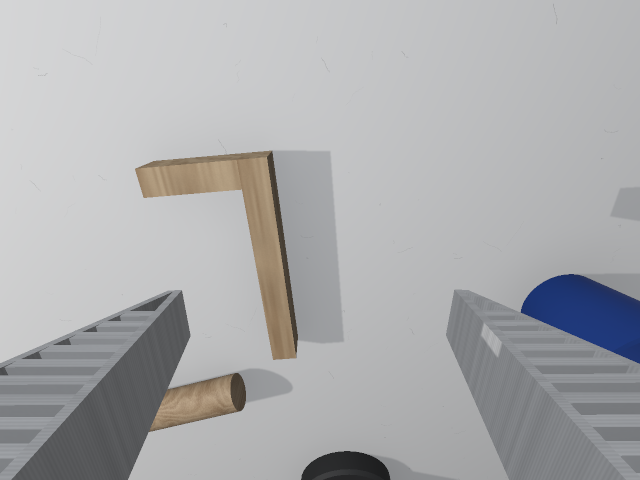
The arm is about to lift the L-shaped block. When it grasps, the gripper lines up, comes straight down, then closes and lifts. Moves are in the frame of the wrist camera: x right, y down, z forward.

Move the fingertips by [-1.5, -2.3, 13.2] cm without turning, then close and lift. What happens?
It's held firmly, and lifts cleanly.

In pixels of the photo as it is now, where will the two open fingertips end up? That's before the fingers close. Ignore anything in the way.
[241, 236] and [352, 236]

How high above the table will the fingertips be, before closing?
0.4 cm

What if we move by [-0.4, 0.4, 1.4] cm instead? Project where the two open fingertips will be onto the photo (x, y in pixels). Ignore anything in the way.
[192, 315] and [422, 315]

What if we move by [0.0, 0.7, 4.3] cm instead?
[227, 307] and [410, 307]
